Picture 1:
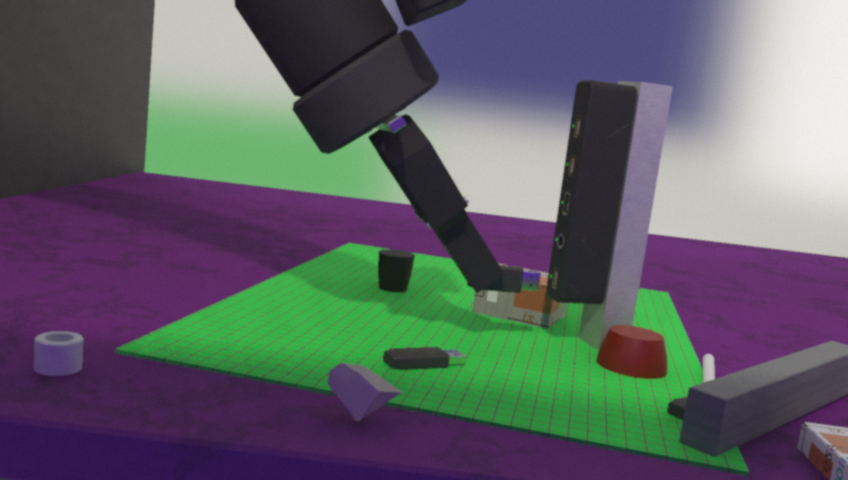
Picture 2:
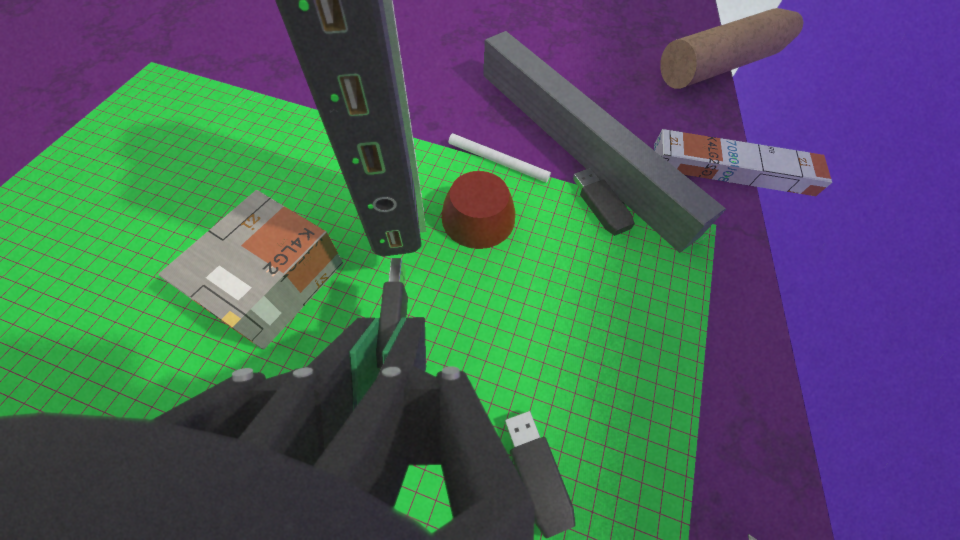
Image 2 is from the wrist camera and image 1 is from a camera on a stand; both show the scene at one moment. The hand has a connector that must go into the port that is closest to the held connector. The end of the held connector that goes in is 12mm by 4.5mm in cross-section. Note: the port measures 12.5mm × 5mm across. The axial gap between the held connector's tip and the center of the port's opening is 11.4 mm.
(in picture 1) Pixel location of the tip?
(538, 281)
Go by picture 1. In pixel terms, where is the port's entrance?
(554, 278)
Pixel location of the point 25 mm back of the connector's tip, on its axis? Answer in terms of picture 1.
(501, 278)
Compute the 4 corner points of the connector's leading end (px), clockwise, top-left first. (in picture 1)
(539, 271), (541, 272), (538, 291), (536, 289)
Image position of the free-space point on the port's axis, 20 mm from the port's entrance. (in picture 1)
(526, 276)
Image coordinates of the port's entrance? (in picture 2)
(394, 239)
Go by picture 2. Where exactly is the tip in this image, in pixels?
(398, 264)
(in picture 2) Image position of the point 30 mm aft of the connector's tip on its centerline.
(392, 331)
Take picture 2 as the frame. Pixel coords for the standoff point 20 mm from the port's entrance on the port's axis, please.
(397, 279)
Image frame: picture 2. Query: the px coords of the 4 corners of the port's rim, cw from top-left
(386, 231), (398, 230), (402, 246), (391, 247)
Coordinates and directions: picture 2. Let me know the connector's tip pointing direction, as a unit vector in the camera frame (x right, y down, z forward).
[-0.01, -0.88, 0.47]
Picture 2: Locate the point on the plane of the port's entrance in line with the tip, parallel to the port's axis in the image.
(396, 242)
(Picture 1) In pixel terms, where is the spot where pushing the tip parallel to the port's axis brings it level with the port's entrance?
(554, 282)
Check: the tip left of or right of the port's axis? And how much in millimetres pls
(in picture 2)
Right, 1 mm
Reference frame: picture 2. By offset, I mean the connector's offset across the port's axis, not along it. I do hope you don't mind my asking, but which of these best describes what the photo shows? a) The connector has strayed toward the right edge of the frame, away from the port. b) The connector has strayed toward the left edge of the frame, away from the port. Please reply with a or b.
a
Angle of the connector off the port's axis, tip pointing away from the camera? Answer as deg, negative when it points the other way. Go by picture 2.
-1
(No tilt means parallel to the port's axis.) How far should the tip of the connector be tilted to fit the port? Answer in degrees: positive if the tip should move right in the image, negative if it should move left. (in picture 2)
-9°
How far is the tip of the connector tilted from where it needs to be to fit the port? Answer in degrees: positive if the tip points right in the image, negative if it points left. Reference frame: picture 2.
+9°
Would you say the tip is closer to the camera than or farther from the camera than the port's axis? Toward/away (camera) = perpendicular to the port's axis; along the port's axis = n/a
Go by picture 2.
Farther
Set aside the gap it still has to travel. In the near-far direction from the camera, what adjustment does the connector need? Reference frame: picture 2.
Move it nearer the camera.
